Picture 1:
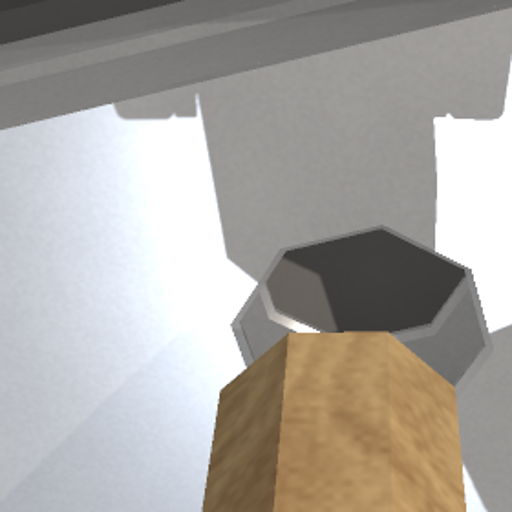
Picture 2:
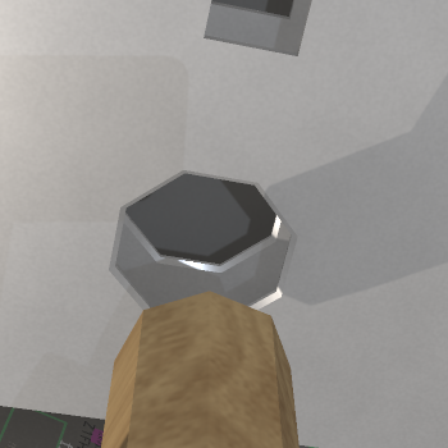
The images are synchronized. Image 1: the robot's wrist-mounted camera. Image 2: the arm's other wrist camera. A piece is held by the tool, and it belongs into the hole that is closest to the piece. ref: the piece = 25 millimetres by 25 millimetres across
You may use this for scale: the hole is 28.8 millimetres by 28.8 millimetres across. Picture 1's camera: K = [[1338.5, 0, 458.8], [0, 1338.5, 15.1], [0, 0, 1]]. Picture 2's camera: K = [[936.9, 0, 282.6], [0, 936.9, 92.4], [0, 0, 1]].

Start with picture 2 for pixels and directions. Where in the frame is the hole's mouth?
(203, 253)

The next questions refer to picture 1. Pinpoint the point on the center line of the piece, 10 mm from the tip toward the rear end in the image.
(336, 494)

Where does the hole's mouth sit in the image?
(363, 337)

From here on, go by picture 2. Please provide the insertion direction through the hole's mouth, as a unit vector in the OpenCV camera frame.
[-0.06, -0.40, 0.92]

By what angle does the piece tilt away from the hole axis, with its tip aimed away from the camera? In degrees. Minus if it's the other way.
0.0

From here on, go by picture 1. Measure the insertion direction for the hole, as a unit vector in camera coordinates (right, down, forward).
[-0.06, -0.40, 0.92]

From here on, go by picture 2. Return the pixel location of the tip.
(203, 364)

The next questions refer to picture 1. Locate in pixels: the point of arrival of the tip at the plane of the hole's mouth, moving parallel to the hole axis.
(341, 305)

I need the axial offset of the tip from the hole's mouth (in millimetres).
22

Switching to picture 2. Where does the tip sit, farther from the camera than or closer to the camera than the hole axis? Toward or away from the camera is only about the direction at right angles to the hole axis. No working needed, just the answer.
Farther

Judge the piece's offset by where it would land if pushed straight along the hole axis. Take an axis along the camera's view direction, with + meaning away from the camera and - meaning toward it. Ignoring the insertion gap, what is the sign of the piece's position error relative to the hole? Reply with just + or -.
+

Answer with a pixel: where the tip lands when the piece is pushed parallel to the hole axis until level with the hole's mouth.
(205, 280)

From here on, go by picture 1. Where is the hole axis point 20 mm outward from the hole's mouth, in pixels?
(363, 448)

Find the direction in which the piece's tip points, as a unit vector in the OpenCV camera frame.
[-0.06, -0.40, 0.92]

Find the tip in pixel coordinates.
(338, 427)

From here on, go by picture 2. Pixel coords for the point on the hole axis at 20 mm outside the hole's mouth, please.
(201, 325)

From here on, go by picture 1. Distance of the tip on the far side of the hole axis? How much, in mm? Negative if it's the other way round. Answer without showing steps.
-5

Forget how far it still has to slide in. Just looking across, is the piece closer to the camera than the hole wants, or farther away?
closer
